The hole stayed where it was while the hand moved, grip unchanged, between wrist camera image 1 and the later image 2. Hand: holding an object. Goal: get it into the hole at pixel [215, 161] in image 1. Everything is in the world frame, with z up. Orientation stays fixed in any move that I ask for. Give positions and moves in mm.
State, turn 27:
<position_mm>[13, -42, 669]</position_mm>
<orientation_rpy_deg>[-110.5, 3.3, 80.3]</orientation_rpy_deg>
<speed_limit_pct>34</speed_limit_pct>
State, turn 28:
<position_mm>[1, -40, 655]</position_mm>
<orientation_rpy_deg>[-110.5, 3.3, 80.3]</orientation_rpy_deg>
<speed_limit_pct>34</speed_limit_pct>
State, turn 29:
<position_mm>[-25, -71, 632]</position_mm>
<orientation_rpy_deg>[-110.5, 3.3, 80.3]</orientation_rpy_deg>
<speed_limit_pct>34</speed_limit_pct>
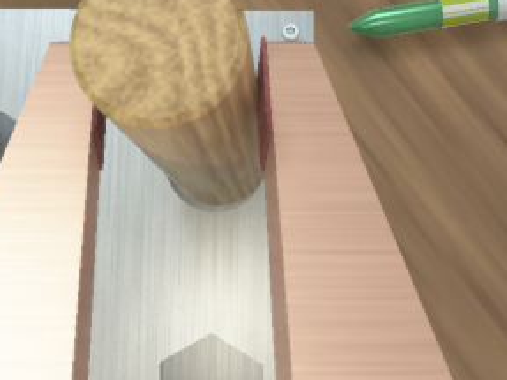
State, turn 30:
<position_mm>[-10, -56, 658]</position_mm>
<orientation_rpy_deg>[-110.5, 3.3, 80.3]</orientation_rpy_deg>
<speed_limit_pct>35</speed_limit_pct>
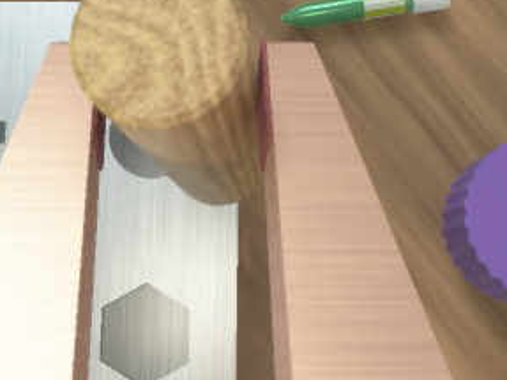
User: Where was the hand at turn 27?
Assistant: [13, -42, 669]

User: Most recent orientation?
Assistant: [-110.5, 3.3, 80.3]

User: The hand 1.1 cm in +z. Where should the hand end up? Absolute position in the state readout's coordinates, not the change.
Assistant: [-10, -56, 669]
